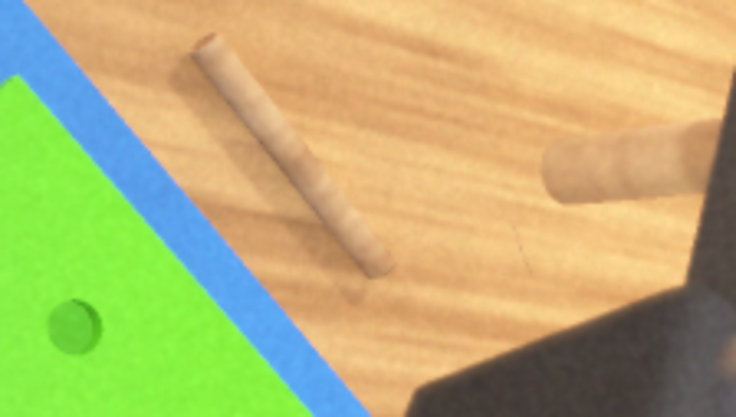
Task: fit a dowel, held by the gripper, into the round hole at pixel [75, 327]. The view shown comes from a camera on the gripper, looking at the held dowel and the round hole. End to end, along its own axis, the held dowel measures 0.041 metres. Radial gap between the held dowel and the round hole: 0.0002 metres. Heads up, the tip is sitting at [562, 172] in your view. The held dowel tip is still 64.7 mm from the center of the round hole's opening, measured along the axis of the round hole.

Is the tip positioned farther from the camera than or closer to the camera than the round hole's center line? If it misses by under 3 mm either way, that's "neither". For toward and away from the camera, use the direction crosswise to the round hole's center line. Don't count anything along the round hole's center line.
Farther
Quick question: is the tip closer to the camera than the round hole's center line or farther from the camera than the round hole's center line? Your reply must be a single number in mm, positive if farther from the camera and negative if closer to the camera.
7
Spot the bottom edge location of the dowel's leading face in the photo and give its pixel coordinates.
[566, 205]
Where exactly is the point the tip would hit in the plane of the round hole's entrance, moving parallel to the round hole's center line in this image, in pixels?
[132, 217]
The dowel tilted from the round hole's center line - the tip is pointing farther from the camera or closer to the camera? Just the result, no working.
Closer
